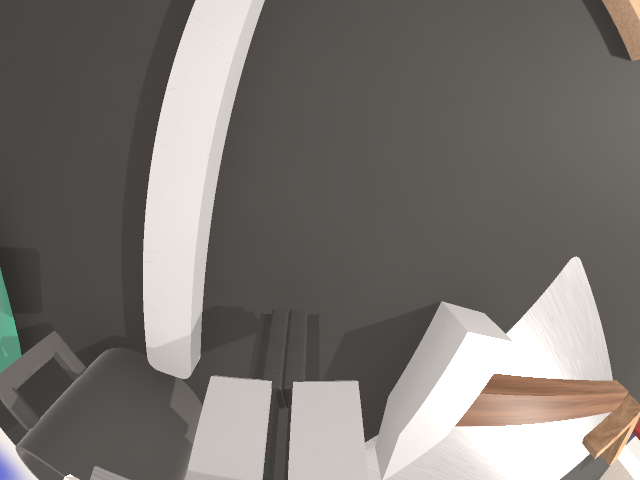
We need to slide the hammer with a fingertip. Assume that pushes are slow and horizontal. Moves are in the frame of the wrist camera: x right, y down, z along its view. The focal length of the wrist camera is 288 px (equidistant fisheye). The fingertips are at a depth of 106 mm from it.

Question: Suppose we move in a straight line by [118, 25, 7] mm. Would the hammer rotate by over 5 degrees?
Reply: Yes

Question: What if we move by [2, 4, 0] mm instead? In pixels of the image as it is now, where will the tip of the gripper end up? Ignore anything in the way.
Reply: [297, 332]

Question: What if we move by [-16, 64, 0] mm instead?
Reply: [259, 448]
